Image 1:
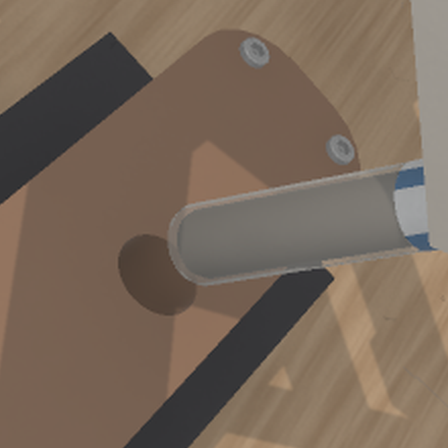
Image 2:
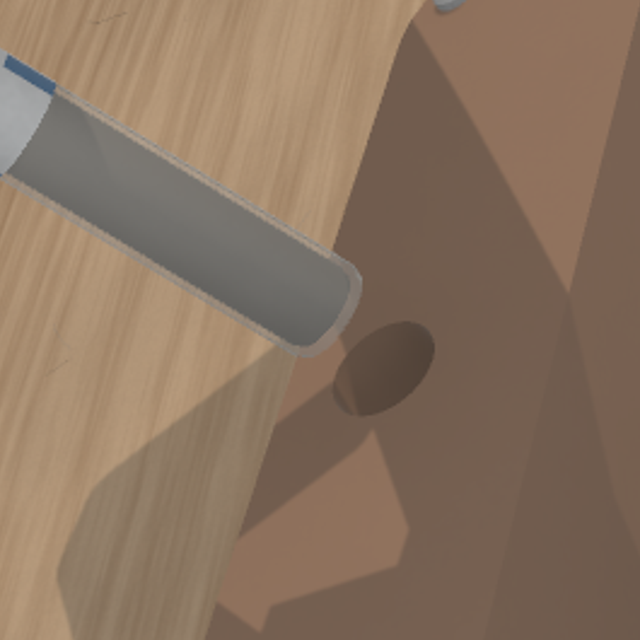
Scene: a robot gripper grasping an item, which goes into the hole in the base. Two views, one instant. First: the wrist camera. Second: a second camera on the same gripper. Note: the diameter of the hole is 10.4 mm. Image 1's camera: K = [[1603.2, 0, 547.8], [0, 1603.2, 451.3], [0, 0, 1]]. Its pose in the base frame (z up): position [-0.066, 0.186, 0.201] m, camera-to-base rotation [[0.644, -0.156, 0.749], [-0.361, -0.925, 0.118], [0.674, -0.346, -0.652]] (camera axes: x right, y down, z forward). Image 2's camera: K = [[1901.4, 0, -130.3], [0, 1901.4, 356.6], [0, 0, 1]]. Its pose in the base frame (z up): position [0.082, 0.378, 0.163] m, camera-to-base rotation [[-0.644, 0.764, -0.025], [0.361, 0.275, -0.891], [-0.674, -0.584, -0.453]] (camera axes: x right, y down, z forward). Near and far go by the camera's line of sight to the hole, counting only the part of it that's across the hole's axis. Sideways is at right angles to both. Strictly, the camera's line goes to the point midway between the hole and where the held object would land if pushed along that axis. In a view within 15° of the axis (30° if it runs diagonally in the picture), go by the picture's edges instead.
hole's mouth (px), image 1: (158, 274)
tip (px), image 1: (194, 245)
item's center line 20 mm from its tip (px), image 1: (332, 221)
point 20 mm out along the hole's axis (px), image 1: (252, 198)
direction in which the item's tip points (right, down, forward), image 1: [-0.86, 0.06, 0.51]
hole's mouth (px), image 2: (382, 368)
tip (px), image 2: (332, 315)
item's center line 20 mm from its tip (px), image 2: (140, 199)
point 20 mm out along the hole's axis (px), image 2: (251, 230)
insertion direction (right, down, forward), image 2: [0.67, 0.58, 0.45]
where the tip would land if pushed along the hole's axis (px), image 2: (382, 368)
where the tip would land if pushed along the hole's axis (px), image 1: (158, 274)
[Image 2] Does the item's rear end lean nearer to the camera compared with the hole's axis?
no
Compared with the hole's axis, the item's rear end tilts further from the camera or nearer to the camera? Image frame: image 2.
further
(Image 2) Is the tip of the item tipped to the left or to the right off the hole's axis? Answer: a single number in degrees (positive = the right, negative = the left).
+14
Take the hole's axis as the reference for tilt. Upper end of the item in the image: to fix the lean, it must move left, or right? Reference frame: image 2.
right
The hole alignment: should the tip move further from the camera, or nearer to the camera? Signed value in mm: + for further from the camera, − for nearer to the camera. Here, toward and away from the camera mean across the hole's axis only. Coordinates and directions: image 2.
0.0
